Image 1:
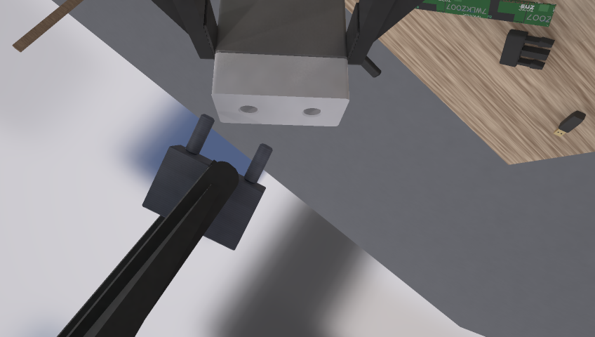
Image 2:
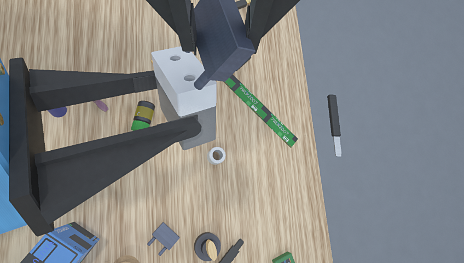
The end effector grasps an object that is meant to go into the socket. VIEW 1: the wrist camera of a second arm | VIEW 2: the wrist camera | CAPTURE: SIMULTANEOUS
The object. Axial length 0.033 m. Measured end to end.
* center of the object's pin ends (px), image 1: [238, 130]
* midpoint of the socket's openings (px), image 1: [280, 111]
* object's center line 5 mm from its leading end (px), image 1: [231, 145]
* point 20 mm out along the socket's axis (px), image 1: [279, 172]
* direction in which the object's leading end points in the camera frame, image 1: [0.45, -0.89, -0.09]
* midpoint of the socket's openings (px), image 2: [182, 66]
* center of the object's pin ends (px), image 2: [191, 67]
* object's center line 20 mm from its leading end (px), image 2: [214, 38]
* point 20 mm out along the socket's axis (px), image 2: [178, 28]
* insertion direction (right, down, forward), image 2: [-0.06, 0.71, 0.70]
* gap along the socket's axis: 6.9 mm
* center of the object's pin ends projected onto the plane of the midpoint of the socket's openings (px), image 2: [192, 80]
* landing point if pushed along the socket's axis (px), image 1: [239, 110]

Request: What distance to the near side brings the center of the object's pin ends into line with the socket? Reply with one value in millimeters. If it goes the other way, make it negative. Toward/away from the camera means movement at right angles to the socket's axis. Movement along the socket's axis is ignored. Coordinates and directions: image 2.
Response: -12.2

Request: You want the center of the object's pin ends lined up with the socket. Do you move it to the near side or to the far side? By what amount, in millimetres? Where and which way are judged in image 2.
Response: 12.2 mm to the far side

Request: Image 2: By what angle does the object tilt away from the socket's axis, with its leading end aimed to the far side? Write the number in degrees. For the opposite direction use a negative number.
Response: +18

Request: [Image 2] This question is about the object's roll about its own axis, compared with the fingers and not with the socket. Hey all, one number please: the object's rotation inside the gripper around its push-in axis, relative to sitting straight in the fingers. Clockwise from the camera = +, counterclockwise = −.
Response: -22°

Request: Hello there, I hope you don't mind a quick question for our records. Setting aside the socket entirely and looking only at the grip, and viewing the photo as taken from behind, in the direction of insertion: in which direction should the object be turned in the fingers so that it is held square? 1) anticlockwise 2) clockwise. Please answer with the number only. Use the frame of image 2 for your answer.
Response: 2
